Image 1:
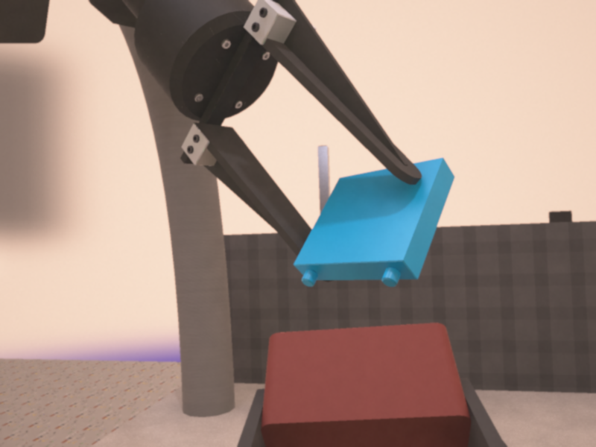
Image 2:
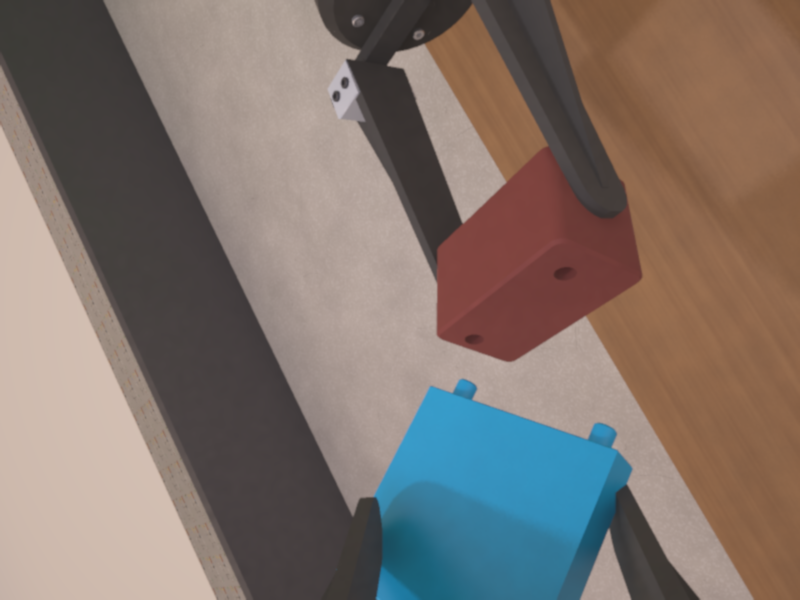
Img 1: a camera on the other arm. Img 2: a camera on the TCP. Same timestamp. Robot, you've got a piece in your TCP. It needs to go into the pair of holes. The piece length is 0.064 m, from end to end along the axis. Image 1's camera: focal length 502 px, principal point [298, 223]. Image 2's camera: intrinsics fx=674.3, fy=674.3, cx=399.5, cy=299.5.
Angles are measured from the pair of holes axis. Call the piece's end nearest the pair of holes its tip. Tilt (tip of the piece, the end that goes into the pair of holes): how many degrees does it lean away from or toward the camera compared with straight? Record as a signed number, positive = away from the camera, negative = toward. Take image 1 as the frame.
16°

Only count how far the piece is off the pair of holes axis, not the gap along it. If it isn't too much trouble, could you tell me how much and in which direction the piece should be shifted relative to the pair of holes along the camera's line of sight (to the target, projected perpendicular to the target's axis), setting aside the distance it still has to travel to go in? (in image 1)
0.8 mm away from the camera

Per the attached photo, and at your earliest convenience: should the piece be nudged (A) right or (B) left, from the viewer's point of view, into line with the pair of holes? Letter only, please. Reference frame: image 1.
A

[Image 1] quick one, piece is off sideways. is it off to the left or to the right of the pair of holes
to the left

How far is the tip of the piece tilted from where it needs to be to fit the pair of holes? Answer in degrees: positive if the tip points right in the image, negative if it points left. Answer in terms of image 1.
-25°
